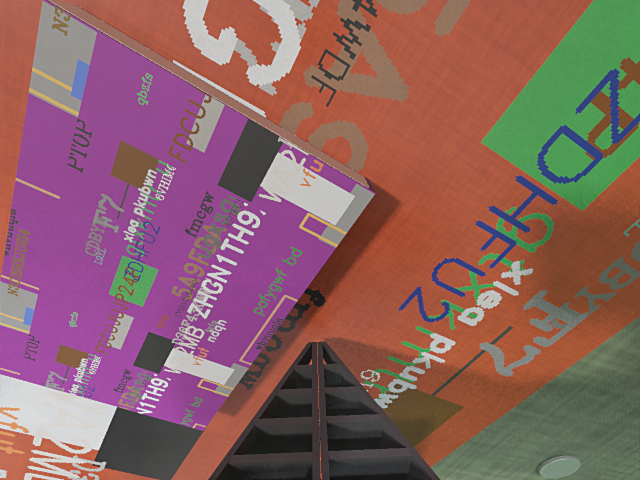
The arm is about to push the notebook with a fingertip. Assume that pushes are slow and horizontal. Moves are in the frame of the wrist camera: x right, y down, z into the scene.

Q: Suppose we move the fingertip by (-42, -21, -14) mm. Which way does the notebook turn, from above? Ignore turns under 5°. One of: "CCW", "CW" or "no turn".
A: no turn
